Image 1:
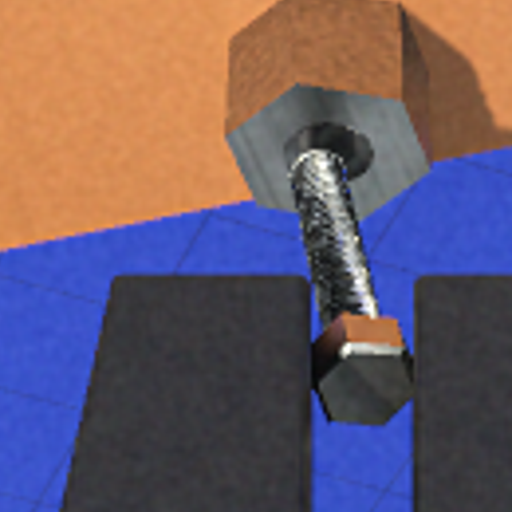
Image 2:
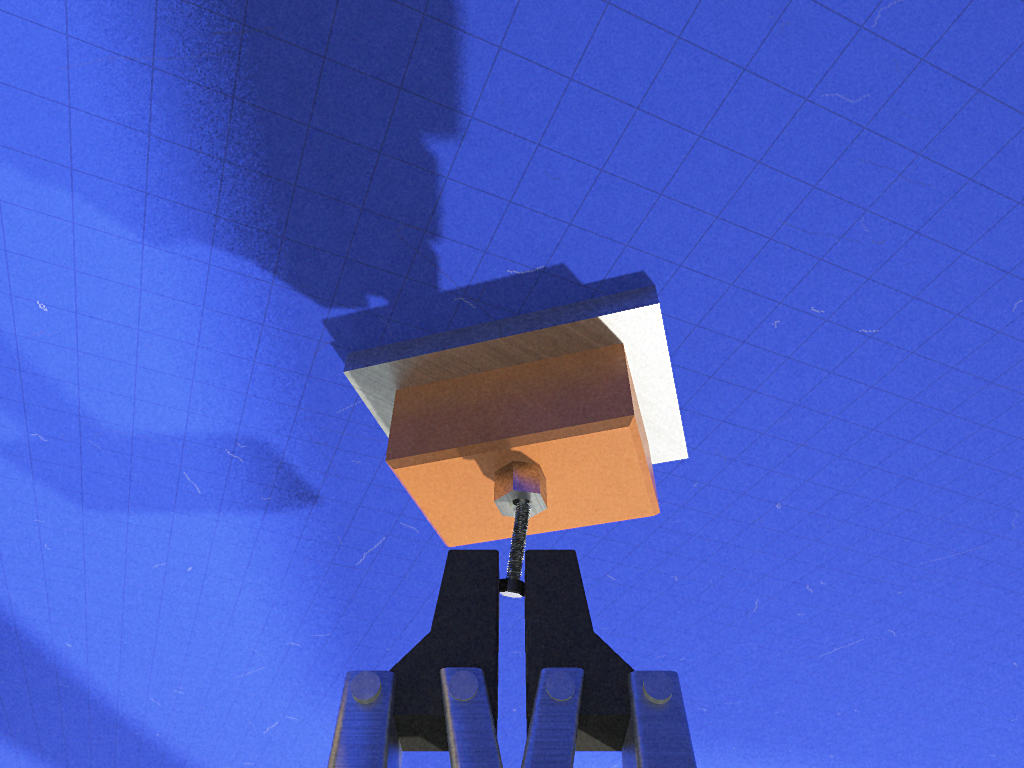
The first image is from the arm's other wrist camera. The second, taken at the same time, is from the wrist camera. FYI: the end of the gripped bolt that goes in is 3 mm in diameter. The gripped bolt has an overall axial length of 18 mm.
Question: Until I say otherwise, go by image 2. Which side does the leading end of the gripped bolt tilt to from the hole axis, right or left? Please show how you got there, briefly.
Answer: Leading end at (523,504)
10 mm back along its center line: (516,553)
If it were straight, that would be at (524,548)
The difference has a component of 7.6 px left
At about 5.13 px/mm, that's 7.6 / 5.13 = 1.5 mm
Its tail end leans asin(1.5 / 10) = 9° that way, so its leading end points right
So: right
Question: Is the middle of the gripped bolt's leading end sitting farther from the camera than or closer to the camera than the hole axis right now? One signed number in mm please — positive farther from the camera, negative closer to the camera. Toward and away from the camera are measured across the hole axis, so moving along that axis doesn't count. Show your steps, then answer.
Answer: Image 2: leading end at (523,504), hole at (520,504)
Image 1: leading end at (316,172), hole at (328,154)
Let g be the gap along the axis, d the offset away from image 2's camera, and s the offset to the right in image 2
s ≈ 0.6 mm
In image 2 it looks 0.0 mm out along the axis: 0.84 g + 0.54 d = 0.0
In image 1 it looks 0.9 mm out along the axis: 0.74 g - 0.67 d + 0.02 s = 0.9
Solving: g = 0.5 mm, d = -0.8 mm
So: -0.8
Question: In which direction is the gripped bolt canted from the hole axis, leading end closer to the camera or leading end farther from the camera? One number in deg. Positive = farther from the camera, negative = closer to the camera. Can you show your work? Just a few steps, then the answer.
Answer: Leading end at (523,504)
10 mm back along its center line: (516,553)
If it were straight, that would be at (524,548)
The difference has a component of 6.1 px farther from the camera
At about 2.58 px/mm, that's 6.1 / 2.58 = 2.4 mm
Its tail end leans asin(2.4 / 10) = 14° that way, so its leading end points closer to the camera
So: -14
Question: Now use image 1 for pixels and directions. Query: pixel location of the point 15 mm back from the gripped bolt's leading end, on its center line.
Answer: (357,348)
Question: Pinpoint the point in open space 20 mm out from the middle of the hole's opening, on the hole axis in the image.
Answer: (324,472)
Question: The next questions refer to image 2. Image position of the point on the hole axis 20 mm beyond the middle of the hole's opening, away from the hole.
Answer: (521,596)
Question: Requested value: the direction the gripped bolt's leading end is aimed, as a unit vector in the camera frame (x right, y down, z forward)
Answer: [0.14, -0.87, 0.48]
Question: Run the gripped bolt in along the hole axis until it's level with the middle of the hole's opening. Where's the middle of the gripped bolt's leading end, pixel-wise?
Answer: (523,502)
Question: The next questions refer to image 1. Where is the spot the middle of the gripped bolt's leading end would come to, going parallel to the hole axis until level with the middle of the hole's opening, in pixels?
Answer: (317,164)
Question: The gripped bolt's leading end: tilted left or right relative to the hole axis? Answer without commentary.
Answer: left
